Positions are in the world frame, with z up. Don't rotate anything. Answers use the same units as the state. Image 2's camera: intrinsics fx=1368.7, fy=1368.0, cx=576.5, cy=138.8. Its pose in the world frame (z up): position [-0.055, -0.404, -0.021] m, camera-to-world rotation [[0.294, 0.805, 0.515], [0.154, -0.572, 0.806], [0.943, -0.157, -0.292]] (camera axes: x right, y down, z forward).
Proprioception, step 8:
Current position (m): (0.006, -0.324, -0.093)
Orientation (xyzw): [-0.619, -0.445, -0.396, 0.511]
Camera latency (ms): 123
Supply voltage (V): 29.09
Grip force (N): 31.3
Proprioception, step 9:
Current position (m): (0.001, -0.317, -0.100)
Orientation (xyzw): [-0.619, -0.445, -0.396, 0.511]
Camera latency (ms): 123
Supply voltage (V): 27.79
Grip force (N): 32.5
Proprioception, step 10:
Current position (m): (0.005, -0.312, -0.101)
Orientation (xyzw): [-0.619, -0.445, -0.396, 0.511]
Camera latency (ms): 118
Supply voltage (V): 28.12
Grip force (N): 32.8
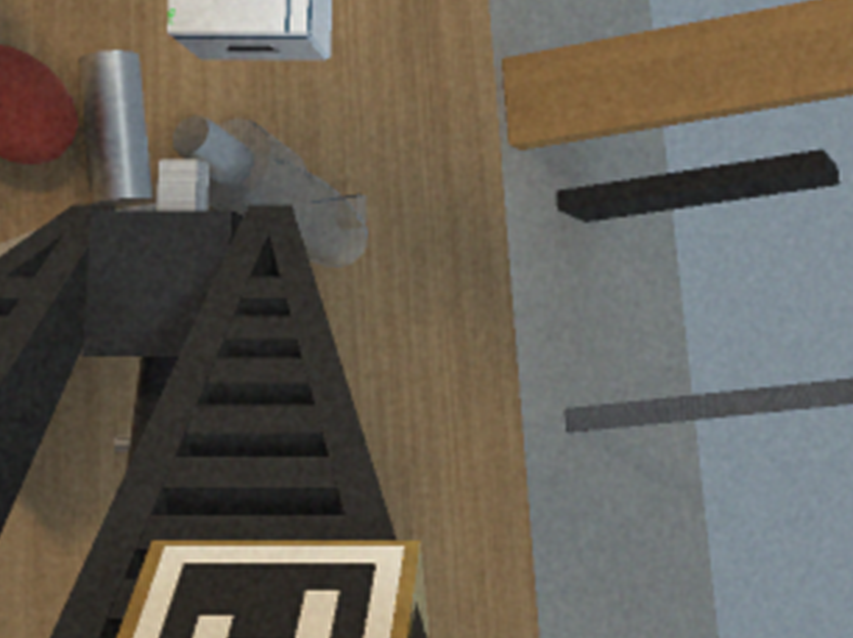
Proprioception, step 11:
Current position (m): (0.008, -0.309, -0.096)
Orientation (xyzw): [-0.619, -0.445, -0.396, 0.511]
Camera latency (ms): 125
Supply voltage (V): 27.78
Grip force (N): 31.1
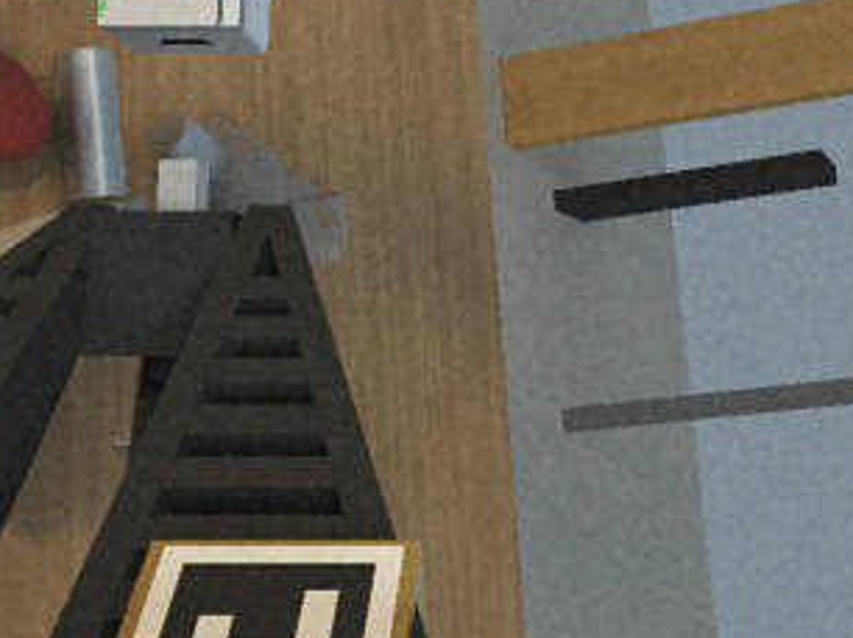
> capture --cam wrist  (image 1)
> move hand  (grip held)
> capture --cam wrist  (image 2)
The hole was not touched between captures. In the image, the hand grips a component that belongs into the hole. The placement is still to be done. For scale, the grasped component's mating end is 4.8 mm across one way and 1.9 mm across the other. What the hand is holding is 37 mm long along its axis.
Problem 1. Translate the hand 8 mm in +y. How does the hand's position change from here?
(0.000, 0.008, 0.000)
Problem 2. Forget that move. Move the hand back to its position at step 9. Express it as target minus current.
(-0.007, -0.008, -0.004)
